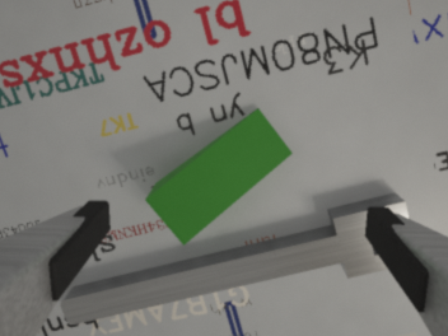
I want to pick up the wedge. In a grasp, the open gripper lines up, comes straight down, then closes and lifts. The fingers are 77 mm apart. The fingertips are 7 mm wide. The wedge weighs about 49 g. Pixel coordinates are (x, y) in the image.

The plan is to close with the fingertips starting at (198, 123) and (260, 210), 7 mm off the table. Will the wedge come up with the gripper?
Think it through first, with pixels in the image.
Way in: clear.
The fingers overlap it by 7 mm from their tips.
Width at the pads: 39 mm
Once gripped, the pads press on it head-on.
Weight: about 49 g
Center of mass: (208, 182), 19 mm horizontally from the middle of where it's gripped
The pads can hold that.
Answer: Yes.
